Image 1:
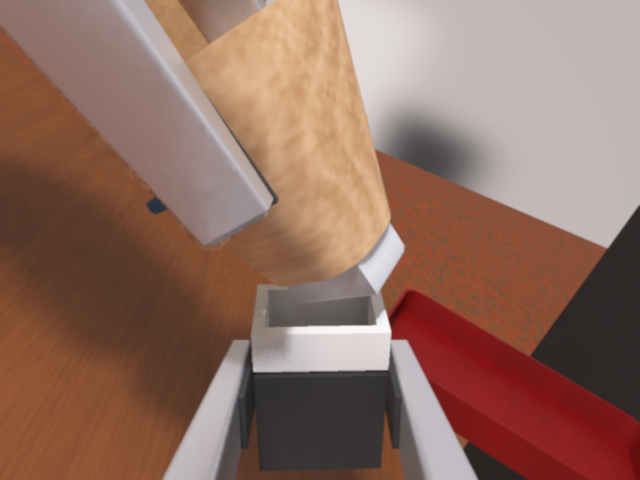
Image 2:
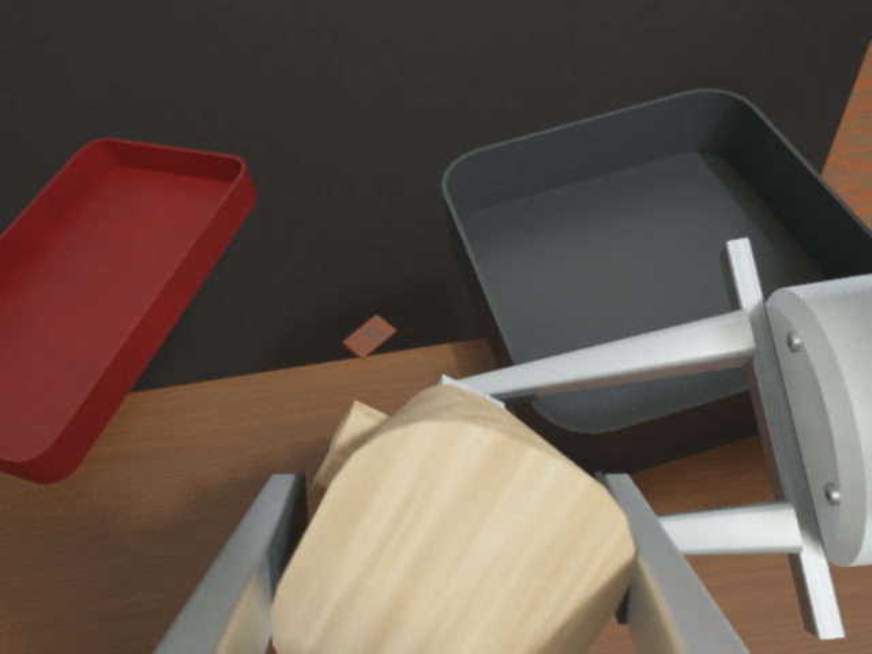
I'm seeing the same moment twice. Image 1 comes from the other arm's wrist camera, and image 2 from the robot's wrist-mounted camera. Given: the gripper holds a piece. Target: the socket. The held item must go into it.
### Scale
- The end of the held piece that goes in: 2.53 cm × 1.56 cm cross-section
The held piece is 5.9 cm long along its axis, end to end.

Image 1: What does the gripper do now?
Swing the piece's rear end 32 deg right, pivoting on its leading end. Roll it 37 deg counterclockwise, as seen from its rear end. Shift the piece 7.6 mm left and 0.5 mm to the near side. Then push it straight in.
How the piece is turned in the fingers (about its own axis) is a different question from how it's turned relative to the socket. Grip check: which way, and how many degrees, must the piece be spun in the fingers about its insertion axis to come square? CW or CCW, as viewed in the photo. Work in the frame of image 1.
CCW 27°
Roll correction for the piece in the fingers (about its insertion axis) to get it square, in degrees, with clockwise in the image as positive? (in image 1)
-27°
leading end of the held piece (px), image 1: [351, 278]
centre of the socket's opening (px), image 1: [319, 306]
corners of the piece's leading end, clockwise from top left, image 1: [331, 264], [404, 251], [376, 294], [302, 303]
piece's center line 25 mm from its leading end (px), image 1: [294, 194]
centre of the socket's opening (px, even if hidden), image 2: [454, 466]
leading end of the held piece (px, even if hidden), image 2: [448, 431]
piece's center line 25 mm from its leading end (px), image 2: [448, 485]
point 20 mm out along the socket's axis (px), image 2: [451, 460]
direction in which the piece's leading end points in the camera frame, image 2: [0.02, -0.31, 0.95]
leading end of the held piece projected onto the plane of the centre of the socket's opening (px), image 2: [449, 435]
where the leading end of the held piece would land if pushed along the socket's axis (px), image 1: [350, 306]
